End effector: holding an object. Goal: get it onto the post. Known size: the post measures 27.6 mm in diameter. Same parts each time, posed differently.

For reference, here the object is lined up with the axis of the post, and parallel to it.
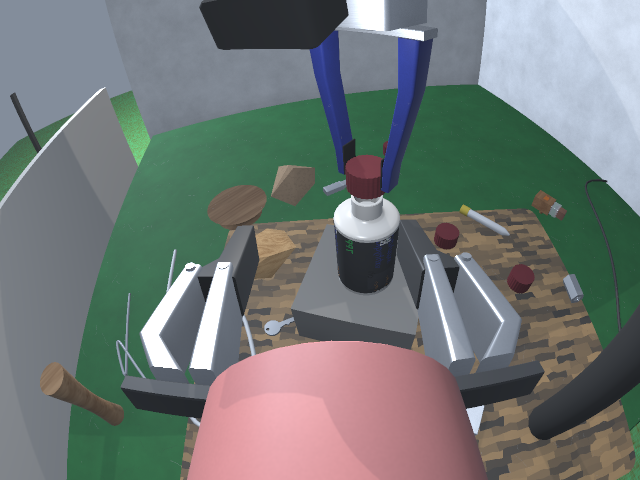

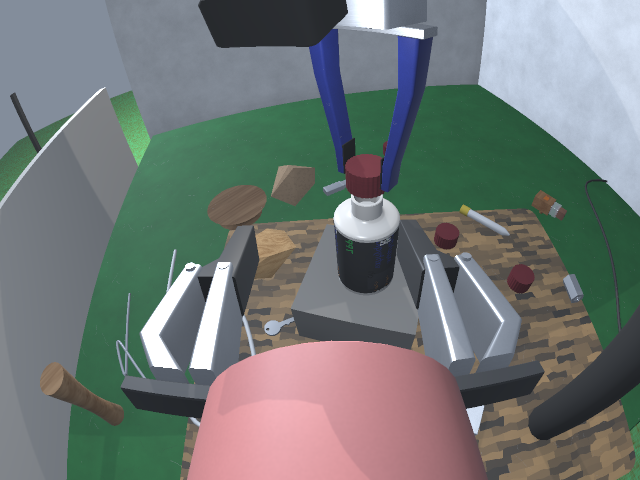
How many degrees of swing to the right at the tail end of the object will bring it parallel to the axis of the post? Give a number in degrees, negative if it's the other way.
0.0

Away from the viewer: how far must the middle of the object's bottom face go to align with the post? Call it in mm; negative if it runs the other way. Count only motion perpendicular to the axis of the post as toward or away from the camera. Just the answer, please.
0
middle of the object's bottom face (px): [366, 185]
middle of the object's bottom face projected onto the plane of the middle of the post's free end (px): [366, 196]
